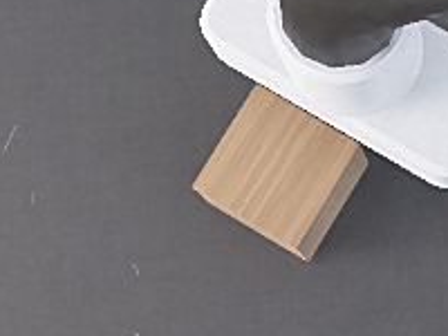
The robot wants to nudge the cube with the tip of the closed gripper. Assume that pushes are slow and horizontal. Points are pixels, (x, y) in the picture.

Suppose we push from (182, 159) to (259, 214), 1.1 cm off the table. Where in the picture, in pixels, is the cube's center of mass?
(283, 174)

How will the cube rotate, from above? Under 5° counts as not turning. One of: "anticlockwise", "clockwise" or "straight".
anticlockwise
